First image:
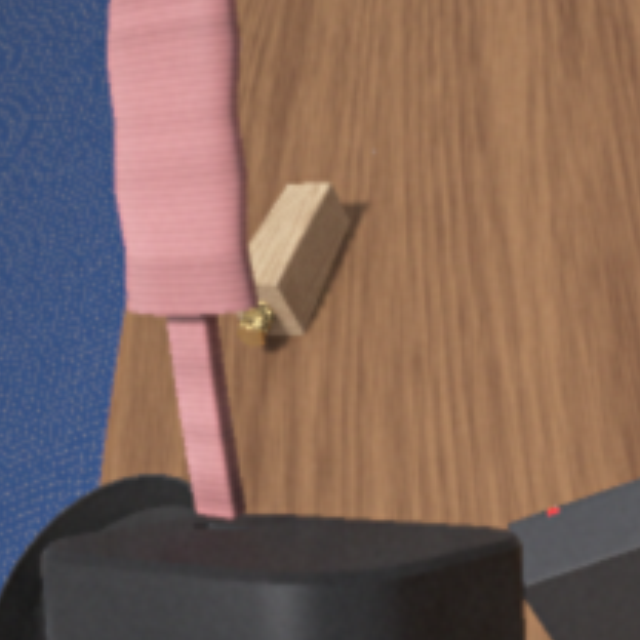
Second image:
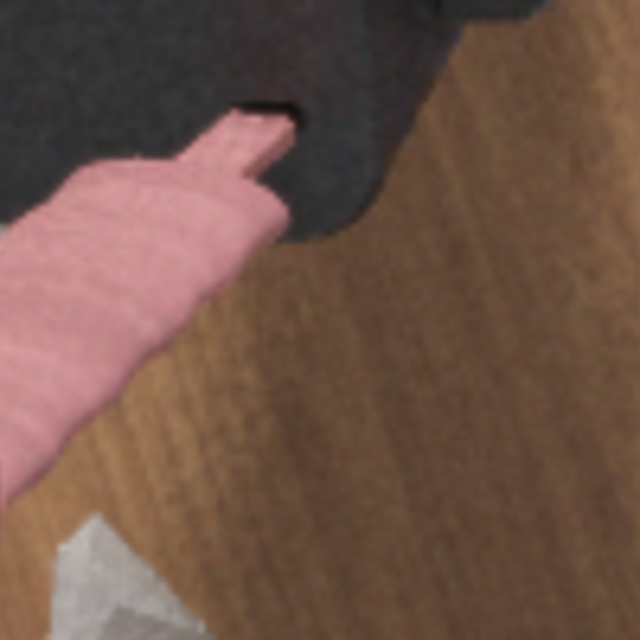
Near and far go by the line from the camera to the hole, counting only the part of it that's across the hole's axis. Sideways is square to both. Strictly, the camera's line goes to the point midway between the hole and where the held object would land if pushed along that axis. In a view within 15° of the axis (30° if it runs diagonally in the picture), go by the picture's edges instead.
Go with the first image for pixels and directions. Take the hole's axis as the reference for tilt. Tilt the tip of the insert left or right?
Left

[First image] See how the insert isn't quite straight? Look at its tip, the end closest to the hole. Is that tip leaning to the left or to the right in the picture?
Right

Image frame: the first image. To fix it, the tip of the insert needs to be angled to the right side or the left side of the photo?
It needs to be angled to the left side.

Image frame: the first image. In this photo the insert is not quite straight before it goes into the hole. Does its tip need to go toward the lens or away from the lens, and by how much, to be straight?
Toward the lens, 10°
